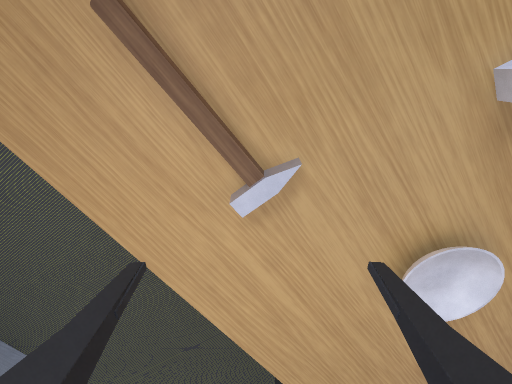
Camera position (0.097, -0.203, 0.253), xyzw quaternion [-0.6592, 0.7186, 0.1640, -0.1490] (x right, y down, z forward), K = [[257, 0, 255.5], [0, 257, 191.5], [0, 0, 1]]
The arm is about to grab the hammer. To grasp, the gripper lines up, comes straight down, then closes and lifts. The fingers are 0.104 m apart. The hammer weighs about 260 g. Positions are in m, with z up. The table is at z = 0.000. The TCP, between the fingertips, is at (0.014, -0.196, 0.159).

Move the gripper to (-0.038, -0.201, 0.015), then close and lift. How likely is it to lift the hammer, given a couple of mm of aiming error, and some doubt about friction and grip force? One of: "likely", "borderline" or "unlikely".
unlikely
